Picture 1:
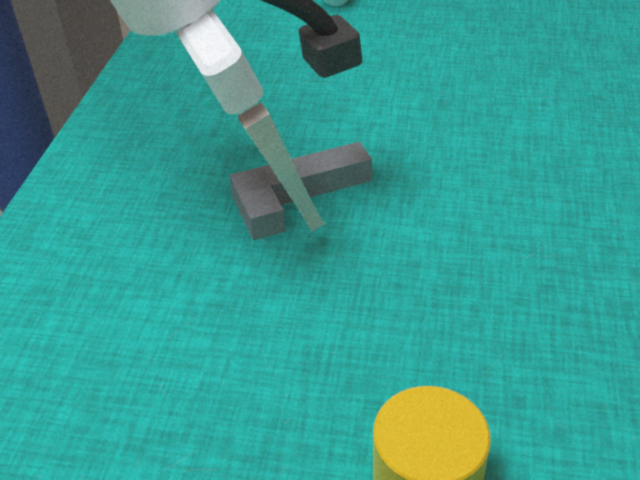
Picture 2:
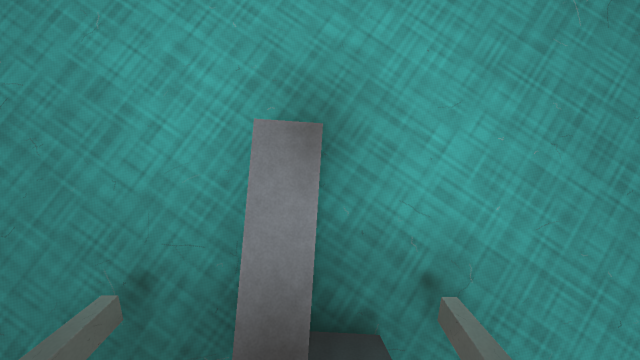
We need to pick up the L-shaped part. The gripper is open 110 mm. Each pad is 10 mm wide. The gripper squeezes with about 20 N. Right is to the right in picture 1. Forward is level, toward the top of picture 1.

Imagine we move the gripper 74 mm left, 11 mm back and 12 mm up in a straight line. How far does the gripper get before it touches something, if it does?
All the way
